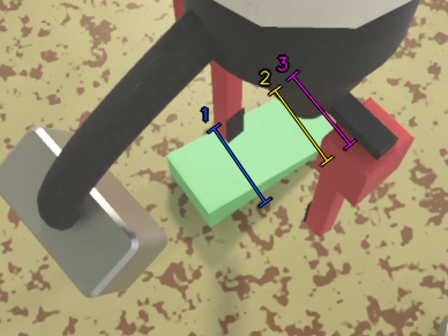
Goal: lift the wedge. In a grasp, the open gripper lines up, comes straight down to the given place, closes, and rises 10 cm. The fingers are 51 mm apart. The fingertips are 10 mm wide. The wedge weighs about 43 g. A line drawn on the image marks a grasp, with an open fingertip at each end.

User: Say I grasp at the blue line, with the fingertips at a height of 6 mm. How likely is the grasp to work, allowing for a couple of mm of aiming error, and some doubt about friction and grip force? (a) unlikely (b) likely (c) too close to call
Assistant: b
